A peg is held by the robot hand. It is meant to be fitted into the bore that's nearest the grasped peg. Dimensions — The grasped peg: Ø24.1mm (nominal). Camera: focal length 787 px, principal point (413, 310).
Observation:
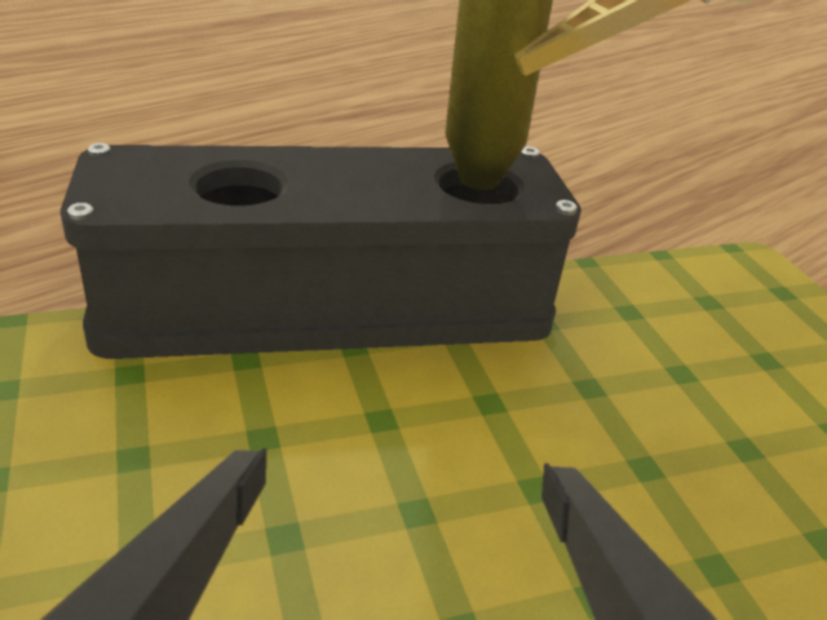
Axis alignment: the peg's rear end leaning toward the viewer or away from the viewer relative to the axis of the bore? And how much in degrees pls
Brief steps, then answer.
If it were straight, the peg would be seen about 64° from end-on
It's seen about 60° from end-on
Its rear end leans 64 - 60 = 4° toward the viewer, so its tip points away from the viewer
=> Toward, 4°
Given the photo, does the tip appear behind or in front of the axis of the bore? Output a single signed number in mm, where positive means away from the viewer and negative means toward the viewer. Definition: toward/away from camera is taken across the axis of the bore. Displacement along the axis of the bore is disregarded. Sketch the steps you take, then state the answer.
Tip at (479, 179), bore at (479, 181)
Gap along the axis ≈ 0.8 mm
Pushed straight in, it lands at (479, 181)
Its miss has a component of 0.0 px toward the viewer
Scale that way ≈ 1.5 px/mm
Offset = 0.0 / 1.5 = 0.0 mm
=> 0.0
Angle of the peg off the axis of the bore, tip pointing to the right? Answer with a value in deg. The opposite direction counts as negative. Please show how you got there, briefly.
Tip at (479, 179)
50 mm back along its center line: (503, 13)
If it were straight, that would be at (506, 9)
The difference has a component of 2.3 px to the left
At about 3.8 px/mm, that's 2.3 / 3.8 = 0.6 mm
Its rear end leans asin(0.6 / 50) = 1° that way, so its tip points to the right
=> 1
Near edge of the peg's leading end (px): (478, 189)
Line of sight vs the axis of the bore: 63°
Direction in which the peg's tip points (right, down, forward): [-0.07, 0.76, 0.64]
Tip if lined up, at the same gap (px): (479, 179)
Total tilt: 4°
